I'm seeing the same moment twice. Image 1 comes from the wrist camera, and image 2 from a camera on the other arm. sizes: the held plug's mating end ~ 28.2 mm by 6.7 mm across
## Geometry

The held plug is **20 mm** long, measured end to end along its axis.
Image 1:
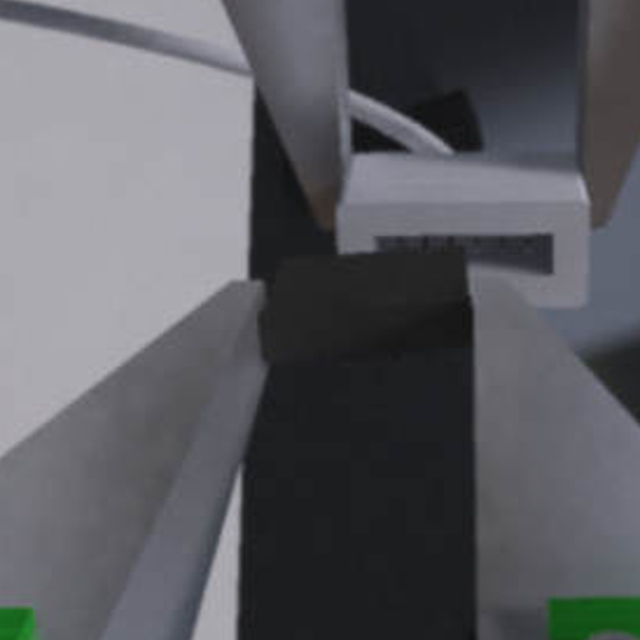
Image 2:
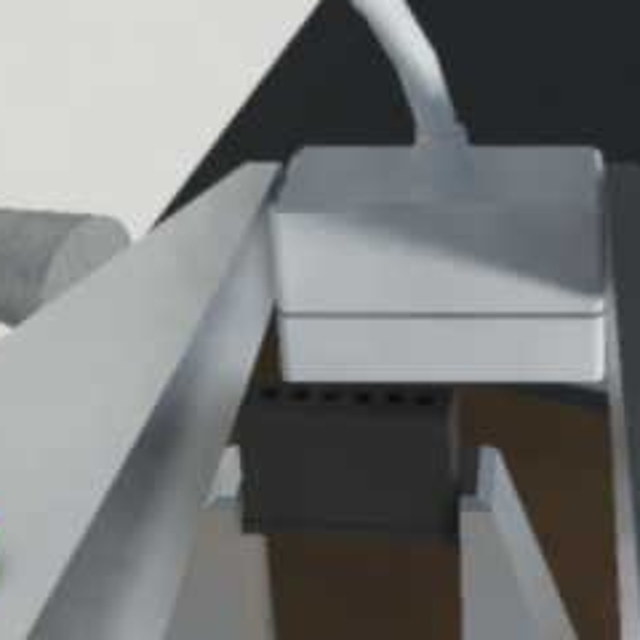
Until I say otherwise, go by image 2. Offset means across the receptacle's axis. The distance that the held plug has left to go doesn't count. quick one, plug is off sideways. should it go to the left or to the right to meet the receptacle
to the right

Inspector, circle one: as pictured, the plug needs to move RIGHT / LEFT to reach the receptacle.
Right
